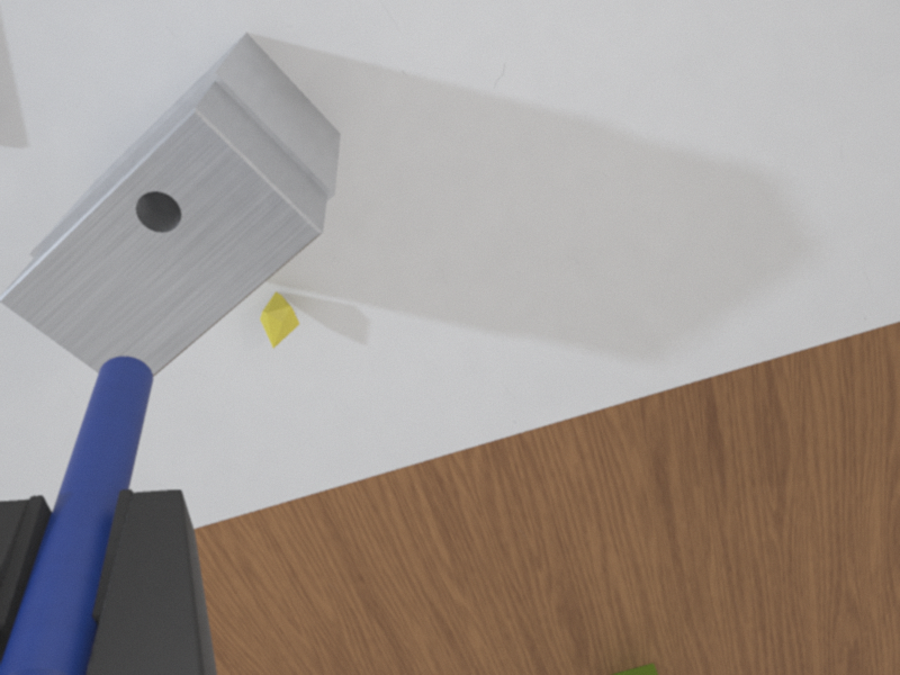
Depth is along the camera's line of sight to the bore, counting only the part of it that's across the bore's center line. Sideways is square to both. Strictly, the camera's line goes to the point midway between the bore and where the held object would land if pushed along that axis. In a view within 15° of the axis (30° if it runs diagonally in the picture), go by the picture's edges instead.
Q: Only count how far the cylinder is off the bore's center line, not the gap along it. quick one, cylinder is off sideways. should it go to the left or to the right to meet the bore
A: to the left

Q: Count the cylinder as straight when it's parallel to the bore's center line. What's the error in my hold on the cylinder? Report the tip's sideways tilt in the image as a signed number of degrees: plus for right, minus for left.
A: -5°
